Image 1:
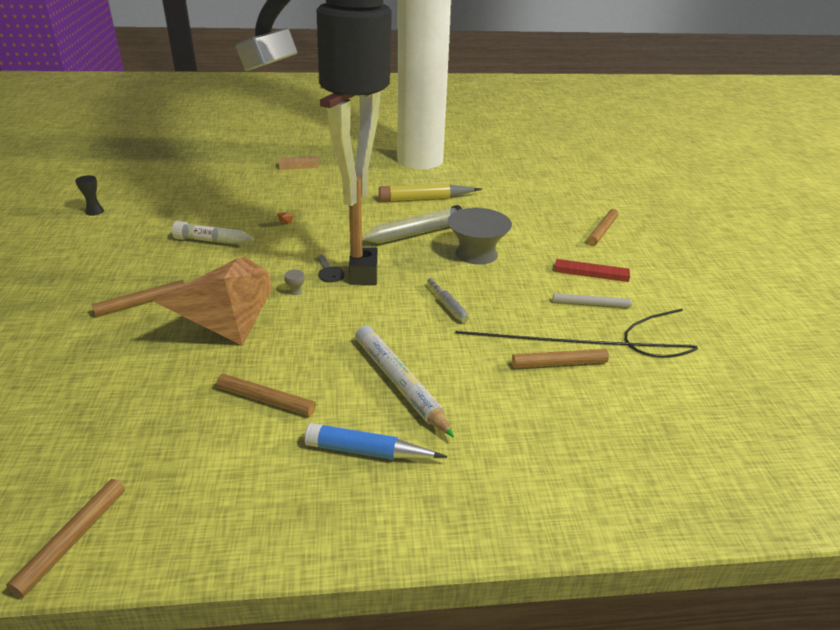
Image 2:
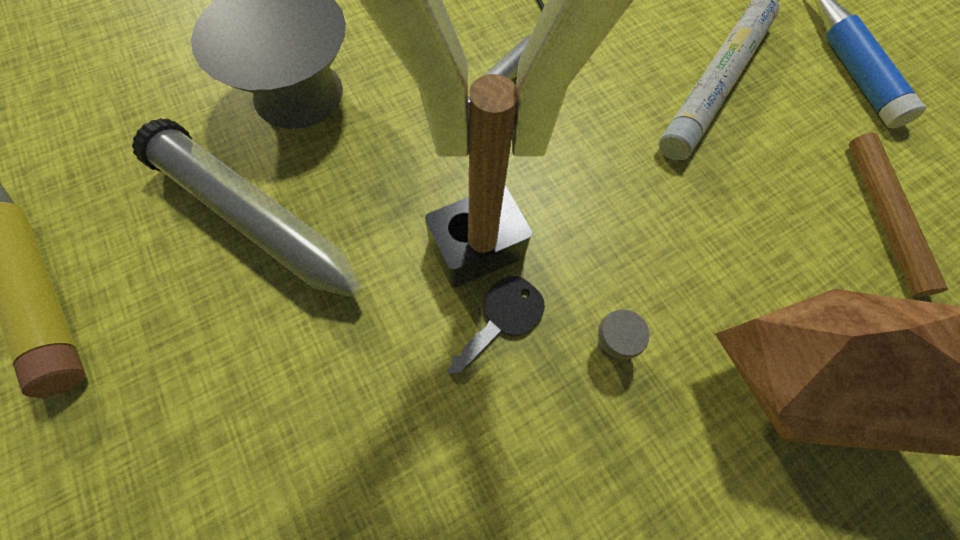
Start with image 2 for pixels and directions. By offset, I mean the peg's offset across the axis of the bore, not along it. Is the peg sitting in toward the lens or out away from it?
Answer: in

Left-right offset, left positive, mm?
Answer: -7 mm

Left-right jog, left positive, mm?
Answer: 7 mm

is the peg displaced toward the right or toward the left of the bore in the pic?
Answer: toward the right
